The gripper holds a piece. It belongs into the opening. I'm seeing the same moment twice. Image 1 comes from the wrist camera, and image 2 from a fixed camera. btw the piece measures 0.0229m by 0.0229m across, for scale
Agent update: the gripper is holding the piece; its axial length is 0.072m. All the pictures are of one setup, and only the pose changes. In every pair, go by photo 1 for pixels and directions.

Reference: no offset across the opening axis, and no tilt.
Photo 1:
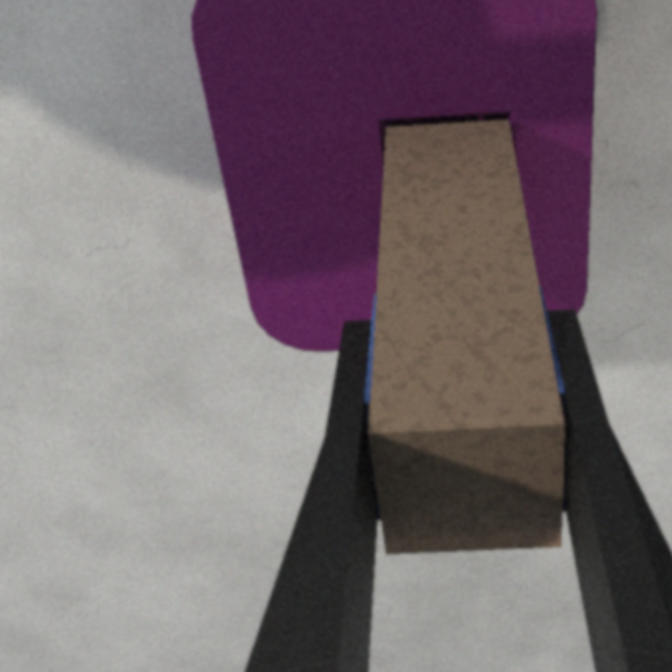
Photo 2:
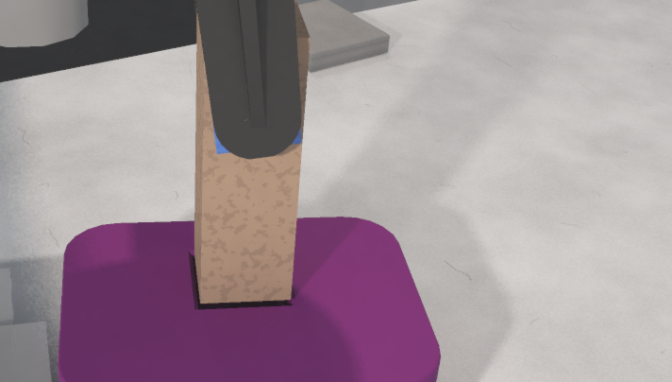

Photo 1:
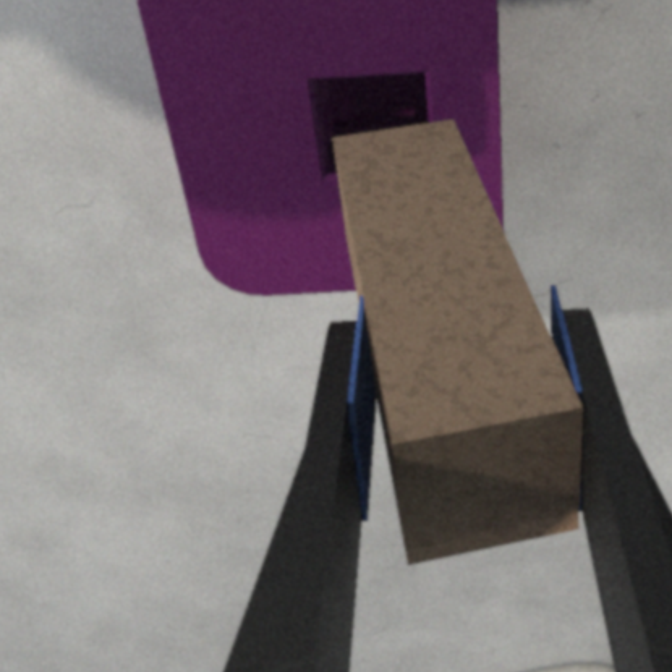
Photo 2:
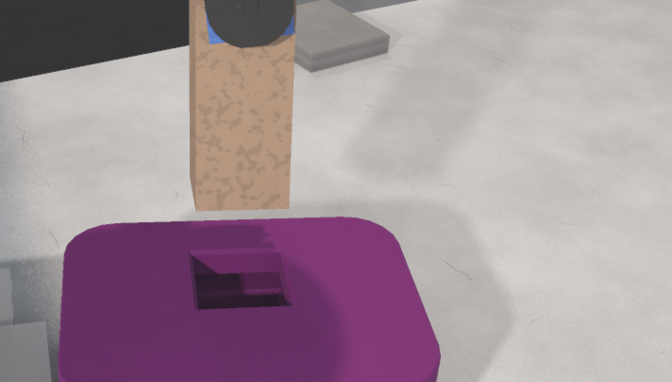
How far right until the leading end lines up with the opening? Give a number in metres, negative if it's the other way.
-0.006

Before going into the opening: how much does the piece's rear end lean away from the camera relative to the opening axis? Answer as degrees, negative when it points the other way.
-1

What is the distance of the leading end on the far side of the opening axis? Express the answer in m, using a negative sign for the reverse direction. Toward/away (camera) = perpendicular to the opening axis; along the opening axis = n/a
-0.002

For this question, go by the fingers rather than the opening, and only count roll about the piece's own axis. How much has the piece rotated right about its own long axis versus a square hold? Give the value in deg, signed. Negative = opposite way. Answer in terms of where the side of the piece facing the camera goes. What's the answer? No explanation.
0

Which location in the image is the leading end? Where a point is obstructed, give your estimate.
[398, 179]

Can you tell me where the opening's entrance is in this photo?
[373, 127]

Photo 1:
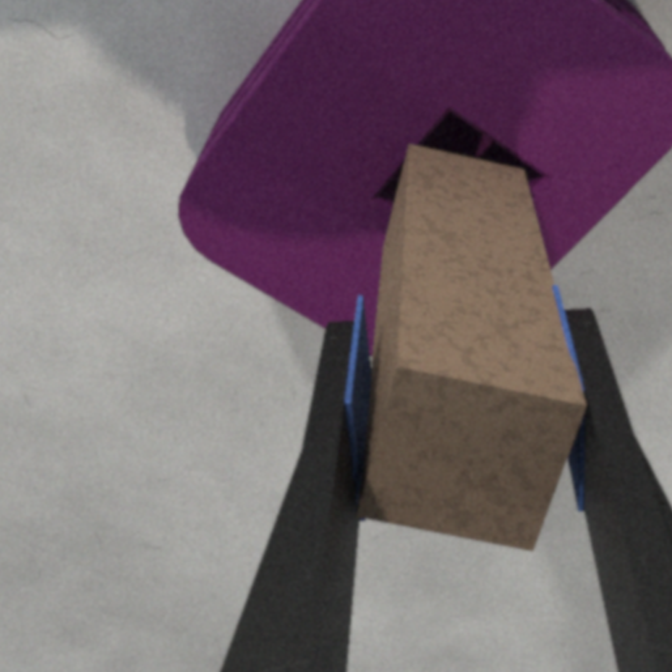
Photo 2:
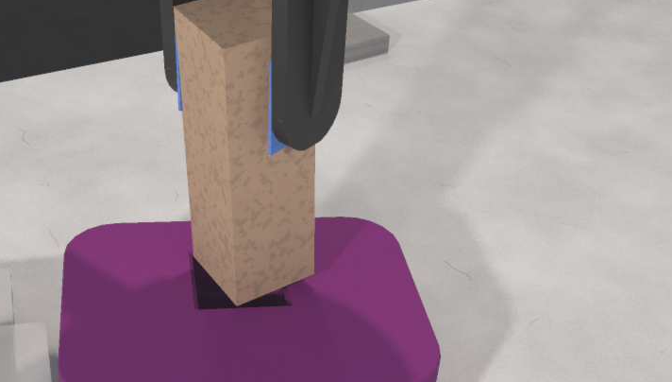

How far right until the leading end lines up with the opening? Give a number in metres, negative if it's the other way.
+0.002

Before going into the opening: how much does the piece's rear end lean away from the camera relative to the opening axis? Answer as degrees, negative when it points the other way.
-6

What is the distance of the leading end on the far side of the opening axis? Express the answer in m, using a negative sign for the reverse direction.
+0.002

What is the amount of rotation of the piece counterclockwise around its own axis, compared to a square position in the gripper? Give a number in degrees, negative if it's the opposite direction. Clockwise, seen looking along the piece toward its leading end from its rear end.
-17

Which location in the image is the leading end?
[452, 209]

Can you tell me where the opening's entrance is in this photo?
[460, 188]
